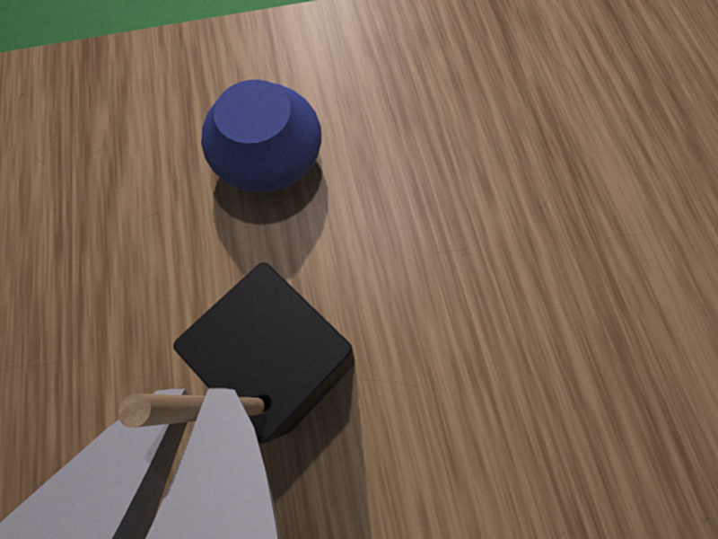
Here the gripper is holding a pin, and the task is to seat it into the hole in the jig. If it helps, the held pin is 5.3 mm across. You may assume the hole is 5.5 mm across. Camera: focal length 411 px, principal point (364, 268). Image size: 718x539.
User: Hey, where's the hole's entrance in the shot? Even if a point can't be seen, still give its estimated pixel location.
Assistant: (262, 403)

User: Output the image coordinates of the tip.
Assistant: (255, 406)

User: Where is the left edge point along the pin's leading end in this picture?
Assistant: (247, 406)

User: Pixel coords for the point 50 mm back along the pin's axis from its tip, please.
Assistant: (191, 408)

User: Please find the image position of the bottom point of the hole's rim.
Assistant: (262, 412)

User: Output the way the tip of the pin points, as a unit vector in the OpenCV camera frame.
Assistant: [0.02, 0.31, 0.95]

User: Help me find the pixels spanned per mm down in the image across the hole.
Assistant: 3.0

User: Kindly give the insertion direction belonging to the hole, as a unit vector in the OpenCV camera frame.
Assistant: [0.00, 0.31, 0.95]

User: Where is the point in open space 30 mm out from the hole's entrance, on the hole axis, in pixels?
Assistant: (237, 403)

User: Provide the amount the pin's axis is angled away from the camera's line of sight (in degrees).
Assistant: 15°

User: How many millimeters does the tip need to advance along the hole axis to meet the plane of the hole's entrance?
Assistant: Can't tell exactly from nearly end-on: about 0 to 14 mm. A look from the side would settle it.

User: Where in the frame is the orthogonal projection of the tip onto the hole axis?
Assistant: (257, 403)

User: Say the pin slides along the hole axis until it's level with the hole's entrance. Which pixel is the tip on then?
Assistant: (261, 406)

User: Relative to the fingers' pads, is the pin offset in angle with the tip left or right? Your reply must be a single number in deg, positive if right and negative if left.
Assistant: 1

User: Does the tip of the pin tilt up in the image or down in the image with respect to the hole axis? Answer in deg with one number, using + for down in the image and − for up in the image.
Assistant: 0

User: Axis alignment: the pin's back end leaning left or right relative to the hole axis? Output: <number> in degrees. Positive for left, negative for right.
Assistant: 1

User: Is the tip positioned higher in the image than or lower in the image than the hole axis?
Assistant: lower

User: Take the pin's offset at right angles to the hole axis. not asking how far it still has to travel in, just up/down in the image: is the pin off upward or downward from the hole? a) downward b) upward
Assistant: a
